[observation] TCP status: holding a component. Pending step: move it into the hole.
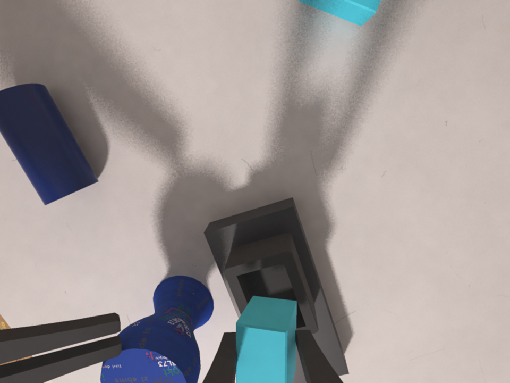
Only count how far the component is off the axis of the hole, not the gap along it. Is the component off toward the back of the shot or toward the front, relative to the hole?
Toward the back
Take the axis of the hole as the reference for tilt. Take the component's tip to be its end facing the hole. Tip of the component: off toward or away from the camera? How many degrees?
Away, 9°
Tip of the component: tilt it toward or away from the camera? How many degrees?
Toward, 9°
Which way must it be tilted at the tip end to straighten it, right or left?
left
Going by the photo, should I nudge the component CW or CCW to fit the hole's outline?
Nudge it 18° CCW.
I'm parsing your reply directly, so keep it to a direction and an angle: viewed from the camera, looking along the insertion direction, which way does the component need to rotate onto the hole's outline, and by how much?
counterclockwise 18°
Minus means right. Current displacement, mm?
-2.0 mm
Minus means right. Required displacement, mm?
2.0 mm
